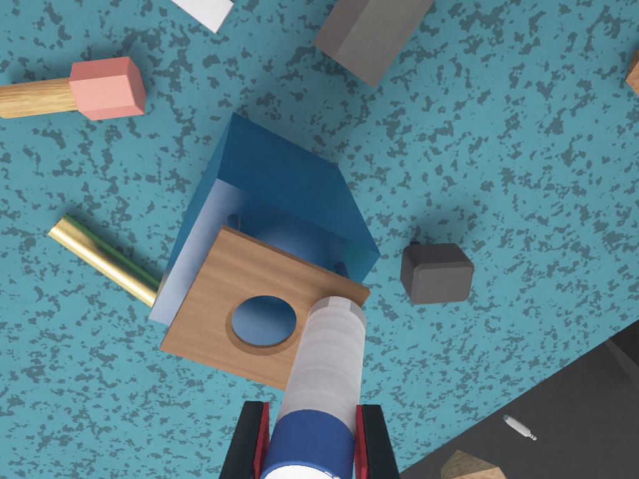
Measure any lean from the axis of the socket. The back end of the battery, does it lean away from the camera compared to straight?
No
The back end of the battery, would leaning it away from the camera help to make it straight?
Yes
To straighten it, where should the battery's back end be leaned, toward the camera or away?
It should be leaned away from the camera.
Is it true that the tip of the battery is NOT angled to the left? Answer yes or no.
yes
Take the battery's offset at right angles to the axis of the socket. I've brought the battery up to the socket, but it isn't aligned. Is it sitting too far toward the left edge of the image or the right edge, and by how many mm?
The right edge, 26.1 mm
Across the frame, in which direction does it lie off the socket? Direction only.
right
